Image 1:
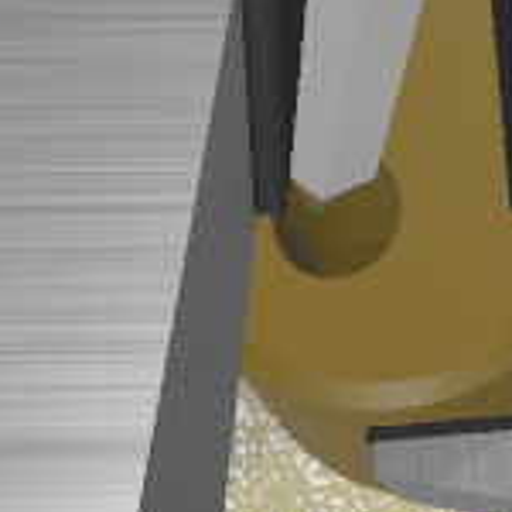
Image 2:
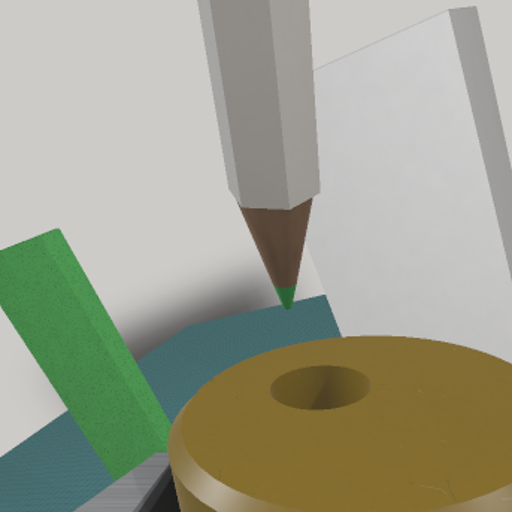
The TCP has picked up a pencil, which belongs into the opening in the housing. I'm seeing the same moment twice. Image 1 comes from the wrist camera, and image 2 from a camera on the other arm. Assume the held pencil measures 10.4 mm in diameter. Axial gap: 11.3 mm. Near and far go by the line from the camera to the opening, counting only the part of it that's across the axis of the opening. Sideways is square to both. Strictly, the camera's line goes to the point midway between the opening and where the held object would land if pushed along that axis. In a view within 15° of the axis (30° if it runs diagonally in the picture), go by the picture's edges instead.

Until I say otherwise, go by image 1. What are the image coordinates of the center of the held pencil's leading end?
[316, 206]
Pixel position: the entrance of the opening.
[336, 210]
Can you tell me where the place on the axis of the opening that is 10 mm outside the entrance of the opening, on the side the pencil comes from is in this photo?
[319, 174]
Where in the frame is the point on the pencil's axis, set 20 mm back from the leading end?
[333, 121]
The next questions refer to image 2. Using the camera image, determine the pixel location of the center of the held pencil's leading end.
[287, 307]
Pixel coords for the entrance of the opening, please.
[320, 386]
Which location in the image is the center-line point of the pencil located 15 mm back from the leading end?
[274, 191]
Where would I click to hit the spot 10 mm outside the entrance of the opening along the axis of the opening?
[316, 316]
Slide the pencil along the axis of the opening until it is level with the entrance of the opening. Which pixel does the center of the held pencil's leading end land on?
[294, 386]
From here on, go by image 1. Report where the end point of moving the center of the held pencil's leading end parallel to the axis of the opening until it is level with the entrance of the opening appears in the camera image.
[335, 244]
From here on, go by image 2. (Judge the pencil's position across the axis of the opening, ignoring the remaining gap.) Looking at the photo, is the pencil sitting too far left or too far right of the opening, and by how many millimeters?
Too far left, 3.6 mm
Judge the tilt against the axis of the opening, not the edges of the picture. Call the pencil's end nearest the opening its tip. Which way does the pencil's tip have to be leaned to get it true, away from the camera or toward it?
Toward
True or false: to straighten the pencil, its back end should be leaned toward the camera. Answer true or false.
false
